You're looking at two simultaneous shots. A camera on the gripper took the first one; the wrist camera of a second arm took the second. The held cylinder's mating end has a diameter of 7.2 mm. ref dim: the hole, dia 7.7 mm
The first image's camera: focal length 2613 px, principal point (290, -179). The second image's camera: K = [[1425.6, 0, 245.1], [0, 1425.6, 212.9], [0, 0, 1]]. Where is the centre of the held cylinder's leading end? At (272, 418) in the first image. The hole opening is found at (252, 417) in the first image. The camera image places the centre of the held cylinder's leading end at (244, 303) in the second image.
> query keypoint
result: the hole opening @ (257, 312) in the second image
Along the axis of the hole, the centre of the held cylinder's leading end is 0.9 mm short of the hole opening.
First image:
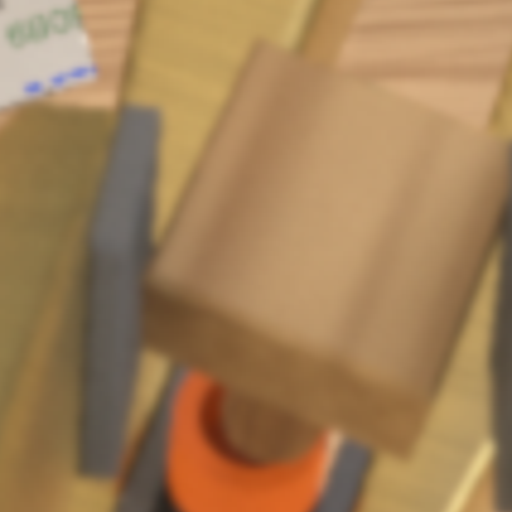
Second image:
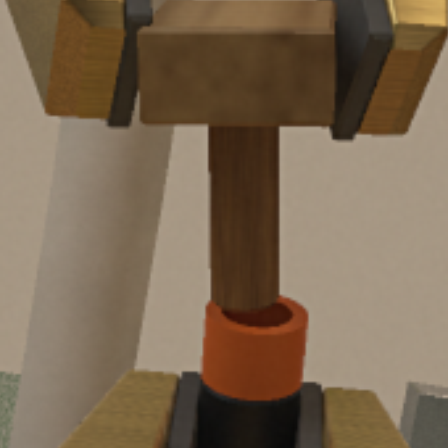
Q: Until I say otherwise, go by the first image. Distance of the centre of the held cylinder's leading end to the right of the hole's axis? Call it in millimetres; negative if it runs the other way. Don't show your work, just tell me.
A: +1.4
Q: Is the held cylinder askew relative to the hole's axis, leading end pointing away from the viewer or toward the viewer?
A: away
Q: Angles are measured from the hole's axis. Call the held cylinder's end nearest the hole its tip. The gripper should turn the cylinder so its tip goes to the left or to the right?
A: So the tip goes to the right.
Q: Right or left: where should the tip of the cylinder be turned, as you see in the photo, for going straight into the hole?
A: right
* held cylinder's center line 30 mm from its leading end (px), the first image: (341, 214)
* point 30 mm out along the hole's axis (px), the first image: (289, 175)
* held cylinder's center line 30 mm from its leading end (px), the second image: (242, 19)
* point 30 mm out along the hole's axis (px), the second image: (281, 34)
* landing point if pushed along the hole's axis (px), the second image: (244, 310)
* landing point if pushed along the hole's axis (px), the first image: (271, 425)
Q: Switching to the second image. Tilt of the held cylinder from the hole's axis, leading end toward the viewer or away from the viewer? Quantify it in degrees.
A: toward, 4°
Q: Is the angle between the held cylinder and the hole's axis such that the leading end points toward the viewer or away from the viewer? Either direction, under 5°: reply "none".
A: none
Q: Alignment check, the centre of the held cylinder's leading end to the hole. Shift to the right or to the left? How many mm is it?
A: right, 1.4 mm
